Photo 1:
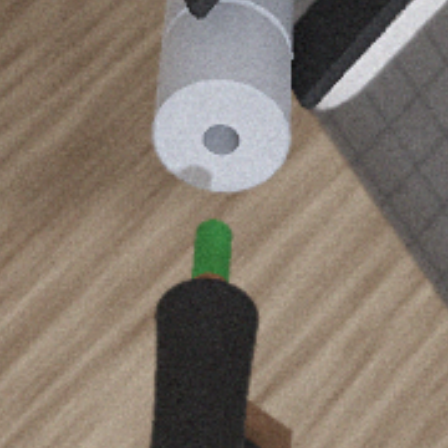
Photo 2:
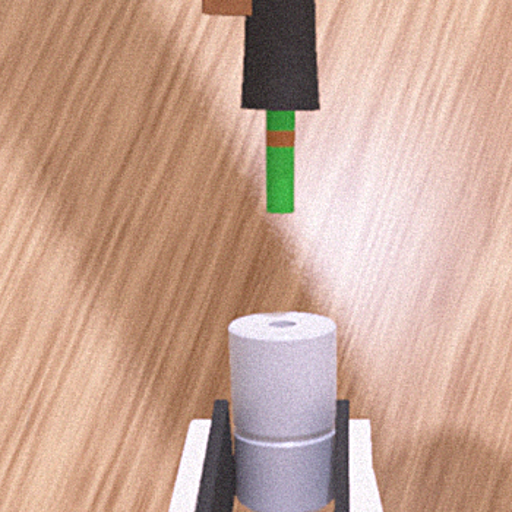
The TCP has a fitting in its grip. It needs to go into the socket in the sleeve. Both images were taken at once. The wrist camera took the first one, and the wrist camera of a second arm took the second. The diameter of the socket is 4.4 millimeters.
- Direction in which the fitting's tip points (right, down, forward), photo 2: [-0.03, 0.93, 0.37]
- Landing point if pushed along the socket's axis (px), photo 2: (283, 323)
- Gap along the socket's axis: 17 mm
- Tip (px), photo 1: (214, 233)
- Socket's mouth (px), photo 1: (221, 139)
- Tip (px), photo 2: (280, 211)
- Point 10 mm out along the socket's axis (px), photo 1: (217, 194)
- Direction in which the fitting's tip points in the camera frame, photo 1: [0.02, -0.78, 0.63]

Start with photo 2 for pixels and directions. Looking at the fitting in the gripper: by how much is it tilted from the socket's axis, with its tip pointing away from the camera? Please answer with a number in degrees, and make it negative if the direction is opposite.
1
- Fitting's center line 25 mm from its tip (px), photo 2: (280, 25)

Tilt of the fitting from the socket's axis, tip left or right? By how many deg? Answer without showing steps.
Left, 1 degree
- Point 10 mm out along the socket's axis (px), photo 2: (280, 257)
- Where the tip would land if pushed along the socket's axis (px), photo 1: (220, 139)
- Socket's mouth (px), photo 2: (282, 323)

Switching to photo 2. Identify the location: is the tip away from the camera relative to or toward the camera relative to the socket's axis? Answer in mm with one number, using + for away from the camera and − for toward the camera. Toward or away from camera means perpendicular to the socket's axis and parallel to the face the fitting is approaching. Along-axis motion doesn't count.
0
